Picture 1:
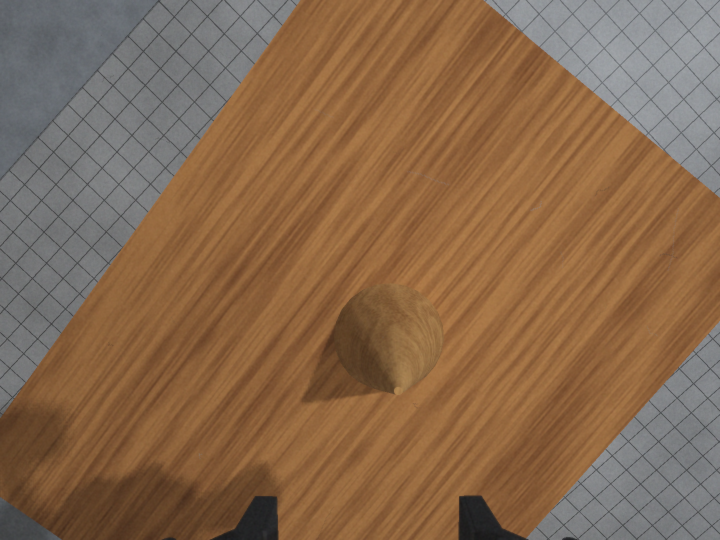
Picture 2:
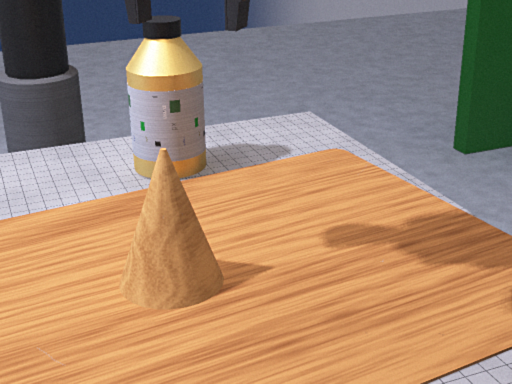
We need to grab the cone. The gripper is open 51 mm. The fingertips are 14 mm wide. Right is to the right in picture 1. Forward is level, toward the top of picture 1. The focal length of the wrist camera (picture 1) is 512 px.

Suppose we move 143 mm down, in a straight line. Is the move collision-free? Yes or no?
No
